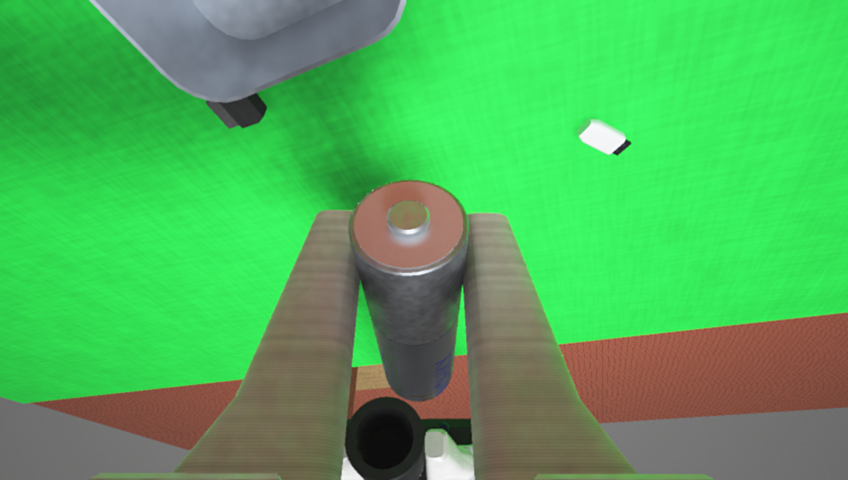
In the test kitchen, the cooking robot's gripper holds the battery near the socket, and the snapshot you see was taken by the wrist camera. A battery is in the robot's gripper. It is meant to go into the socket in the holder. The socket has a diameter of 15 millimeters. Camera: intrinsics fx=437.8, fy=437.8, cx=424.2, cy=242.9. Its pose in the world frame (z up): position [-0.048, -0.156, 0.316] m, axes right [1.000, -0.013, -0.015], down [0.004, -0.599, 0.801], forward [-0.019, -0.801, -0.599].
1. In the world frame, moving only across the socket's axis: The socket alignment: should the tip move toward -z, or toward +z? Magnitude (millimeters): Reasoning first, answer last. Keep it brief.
Move to the right ≈ -9.5 mm, along [1.00, 0.00, -0.01]
Move toward the bottom of the picture ≈ 7.6 mm, along [0.01, -0.03, 1.00]
z: -9.5 × -0.01 + 7.6 × 1.0 = 7.7 mm
Answer: +z, 7.7 mm
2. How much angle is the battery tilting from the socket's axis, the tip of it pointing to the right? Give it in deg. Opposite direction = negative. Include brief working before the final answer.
Tip at (418, 367)
50 mm back along its center line: (408, 221)
If it were straight, that would be at (408, 221)
The difference has a component of 0.0 px to the left
At about 8.47 px/mm, that's 0.0 / 8.47 = 0.0 mm
Its rear end leans asin(0.0 / 50) = 0° that way
Answer: 0
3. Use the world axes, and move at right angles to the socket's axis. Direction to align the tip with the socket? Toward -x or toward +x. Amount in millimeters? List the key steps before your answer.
Move to the right ≈ -9.5 mm, along [1.00, 0.00, -0.01]
Move toward the bottom of the picture ≈ 7.6 mm, along [0.01, -0.03, 1.00]
x: -9.5 × 1.0 + 7.6 × 0.01 = -9.4 mm
Answer: -x, 9.4 mm
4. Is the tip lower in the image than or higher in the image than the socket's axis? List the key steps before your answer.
Tip at (418, 367), socket at (384, 436)
Gap along the axis ≈ 30.1 mm
Pushed straight in, it lands at (421, 406)
Its miss has a component of 30.5 px toward the top of the picture
Scale that way ≈ 4.01 px/mm
Offset = 30.5 / 4.01 = 7.6 mm
Answer: Higher
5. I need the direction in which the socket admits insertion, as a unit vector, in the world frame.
[0.00, -1.00, -0.03]
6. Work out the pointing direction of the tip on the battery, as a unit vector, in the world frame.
[0.00, -1.00, -0.03]
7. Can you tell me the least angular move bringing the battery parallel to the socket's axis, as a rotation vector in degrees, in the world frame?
[0, 0, 0]
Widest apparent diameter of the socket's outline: 63 px
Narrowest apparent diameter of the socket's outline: 57 px
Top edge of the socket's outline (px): (385, 406)
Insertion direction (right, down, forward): [0.01, 0.58, 0.82]
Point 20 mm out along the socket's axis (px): (376, 417)
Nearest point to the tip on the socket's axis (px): (371, 404)
